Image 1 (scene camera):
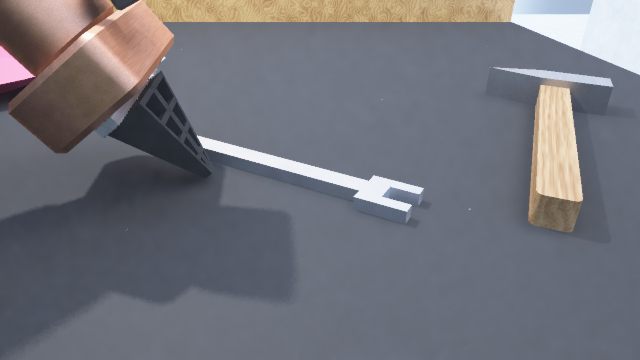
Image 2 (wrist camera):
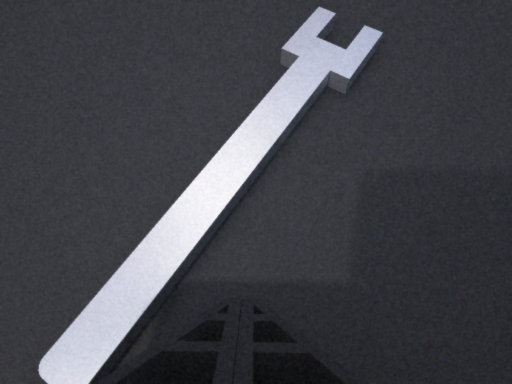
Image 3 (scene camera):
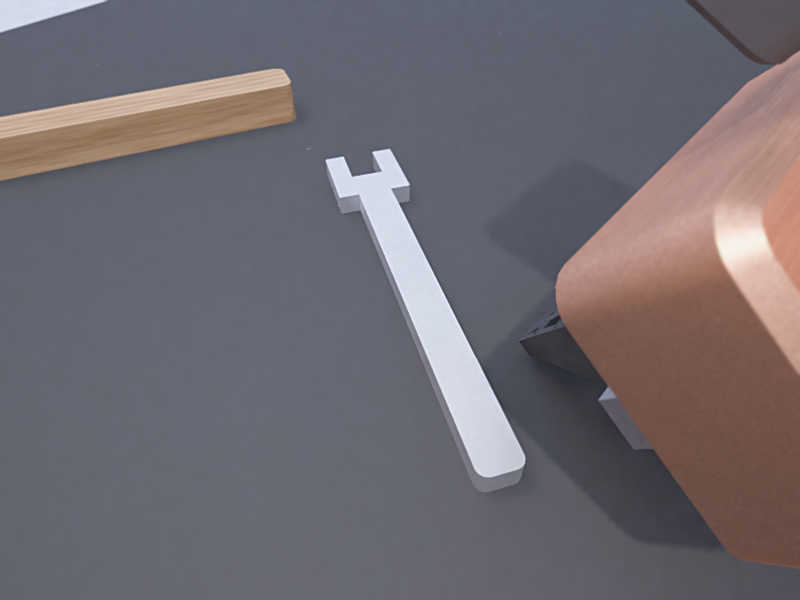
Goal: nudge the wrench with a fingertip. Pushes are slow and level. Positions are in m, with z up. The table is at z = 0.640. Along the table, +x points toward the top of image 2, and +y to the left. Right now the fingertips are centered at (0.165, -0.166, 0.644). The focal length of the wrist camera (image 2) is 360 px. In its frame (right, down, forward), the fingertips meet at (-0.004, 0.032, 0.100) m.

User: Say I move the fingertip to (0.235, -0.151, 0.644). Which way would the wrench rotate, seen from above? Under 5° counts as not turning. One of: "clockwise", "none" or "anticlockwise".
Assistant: clockwise

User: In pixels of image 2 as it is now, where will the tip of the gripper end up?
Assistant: (205, 111)

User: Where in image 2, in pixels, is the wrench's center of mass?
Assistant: (254, 144)

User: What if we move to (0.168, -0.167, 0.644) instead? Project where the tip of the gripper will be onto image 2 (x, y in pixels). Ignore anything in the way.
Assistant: (246, 297)

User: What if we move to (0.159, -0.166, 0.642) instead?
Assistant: (241, 333)

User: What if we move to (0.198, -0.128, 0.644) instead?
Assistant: (124, 202)
